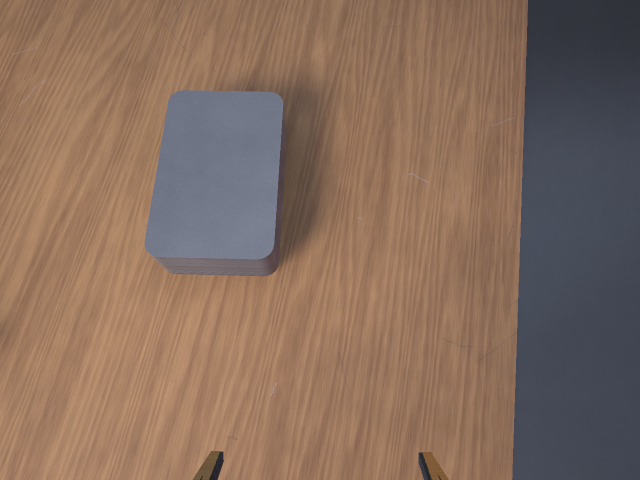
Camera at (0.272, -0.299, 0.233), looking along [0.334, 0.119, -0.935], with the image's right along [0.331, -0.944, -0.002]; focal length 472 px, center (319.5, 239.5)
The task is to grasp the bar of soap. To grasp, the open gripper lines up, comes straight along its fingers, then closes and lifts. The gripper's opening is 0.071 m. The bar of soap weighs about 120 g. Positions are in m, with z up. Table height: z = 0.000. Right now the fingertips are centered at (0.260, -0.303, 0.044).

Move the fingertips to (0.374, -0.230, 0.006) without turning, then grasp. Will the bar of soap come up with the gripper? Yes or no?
No

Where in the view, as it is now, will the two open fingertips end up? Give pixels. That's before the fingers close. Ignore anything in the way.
(197, 184) and (329, 184)

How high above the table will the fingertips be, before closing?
0.006 m
